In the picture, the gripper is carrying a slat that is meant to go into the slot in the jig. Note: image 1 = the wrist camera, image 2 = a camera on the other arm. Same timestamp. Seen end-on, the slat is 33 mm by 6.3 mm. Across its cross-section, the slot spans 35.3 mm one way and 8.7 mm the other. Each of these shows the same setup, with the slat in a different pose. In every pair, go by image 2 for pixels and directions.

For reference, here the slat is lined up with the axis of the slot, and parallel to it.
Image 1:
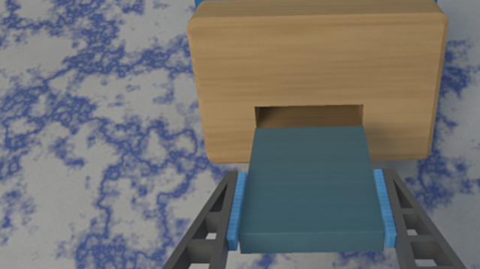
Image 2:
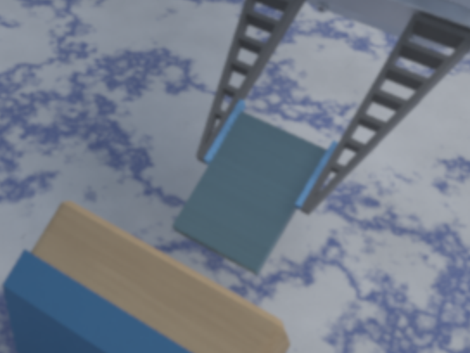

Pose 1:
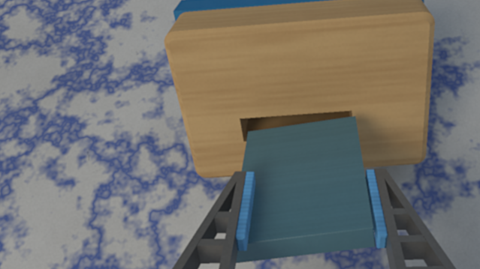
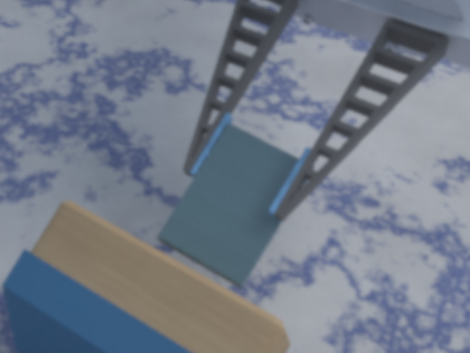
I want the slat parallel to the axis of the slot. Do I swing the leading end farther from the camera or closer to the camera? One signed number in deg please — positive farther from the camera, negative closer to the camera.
3
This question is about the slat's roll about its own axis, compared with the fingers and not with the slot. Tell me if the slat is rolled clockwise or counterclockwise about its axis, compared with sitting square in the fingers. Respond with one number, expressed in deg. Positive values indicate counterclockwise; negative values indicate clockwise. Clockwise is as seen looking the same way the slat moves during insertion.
9
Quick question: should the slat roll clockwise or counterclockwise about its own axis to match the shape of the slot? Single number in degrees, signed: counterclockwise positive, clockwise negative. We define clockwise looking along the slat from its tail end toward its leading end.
-5
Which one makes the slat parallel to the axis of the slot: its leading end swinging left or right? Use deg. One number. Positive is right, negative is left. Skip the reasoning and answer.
1
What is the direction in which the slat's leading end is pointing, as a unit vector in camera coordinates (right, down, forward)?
[-0.53, 0.84, -0.11]
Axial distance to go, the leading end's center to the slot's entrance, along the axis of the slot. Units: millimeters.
5.6 mm

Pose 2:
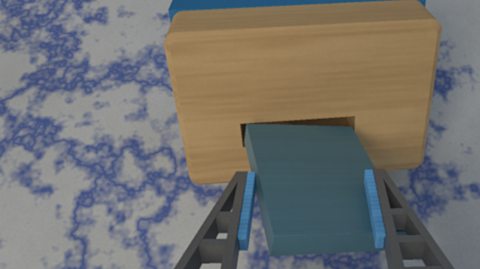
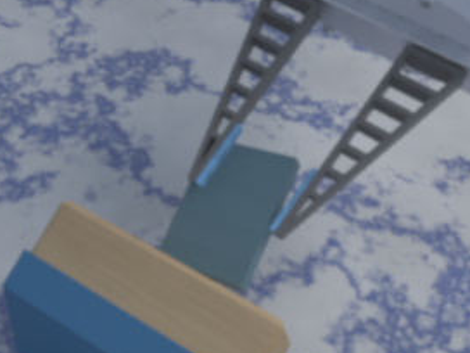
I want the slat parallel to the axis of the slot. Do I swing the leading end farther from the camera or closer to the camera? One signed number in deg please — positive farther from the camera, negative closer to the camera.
3
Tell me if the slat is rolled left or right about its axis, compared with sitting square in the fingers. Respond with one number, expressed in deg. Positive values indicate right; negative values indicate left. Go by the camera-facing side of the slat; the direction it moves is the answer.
-11
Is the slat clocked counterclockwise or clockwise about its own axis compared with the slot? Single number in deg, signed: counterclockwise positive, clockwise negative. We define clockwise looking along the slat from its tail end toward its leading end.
-11
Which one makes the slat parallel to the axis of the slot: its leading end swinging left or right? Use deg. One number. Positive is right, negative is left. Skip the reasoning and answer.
-7
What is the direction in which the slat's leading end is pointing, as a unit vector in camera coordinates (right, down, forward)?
[-0.41, 0.90, -0.13]
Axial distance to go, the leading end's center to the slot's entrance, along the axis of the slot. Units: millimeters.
2.3 mm

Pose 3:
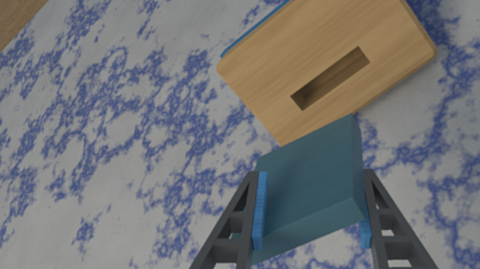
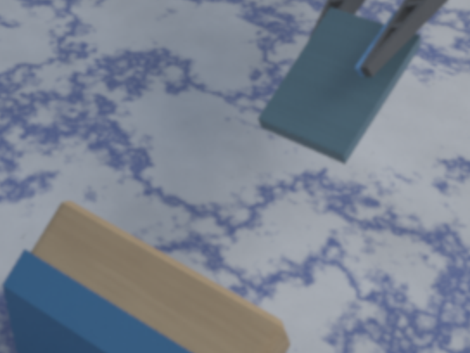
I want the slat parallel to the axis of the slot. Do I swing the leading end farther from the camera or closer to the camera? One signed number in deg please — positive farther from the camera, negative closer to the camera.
-1
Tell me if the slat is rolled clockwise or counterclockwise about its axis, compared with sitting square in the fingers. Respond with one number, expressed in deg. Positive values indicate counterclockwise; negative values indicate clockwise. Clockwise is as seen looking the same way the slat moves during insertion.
28
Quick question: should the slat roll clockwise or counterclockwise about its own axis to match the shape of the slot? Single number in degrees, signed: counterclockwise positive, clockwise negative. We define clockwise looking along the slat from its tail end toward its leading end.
8
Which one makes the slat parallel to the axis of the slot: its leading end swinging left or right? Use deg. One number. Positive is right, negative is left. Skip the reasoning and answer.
2
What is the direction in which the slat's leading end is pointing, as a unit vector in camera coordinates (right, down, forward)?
[-0.55, 0.84, -0.05]
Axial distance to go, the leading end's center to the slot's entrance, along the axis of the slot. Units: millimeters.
58.1 mm

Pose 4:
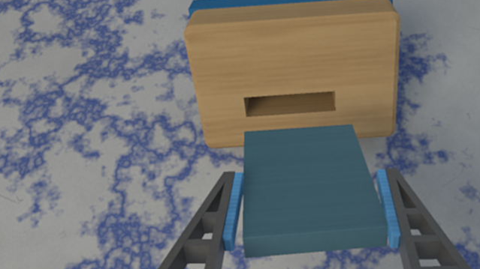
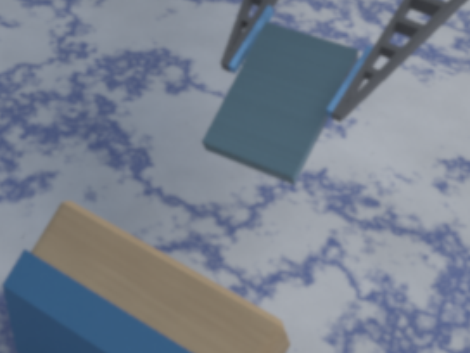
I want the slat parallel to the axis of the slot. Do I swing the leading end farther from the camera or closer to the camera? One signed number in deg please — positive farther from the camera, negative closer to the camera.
1
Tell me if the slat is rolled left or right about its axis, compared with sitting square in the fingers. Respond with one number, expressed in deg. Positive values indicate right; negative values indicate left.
0
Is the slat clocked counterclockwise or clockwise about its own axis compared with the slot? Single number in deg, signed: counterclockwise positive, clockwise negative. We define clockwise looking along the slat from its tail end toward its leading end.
-2
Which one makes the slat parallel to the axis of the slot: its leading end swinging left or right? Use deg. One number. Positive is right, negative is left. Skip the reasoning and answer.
-3
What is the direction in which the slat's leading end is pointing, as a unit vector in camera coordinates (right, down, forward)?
[-0.47, 0.88, -0.08]
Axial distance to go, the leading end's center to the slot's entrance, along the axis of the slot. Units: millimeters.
40.9 mm
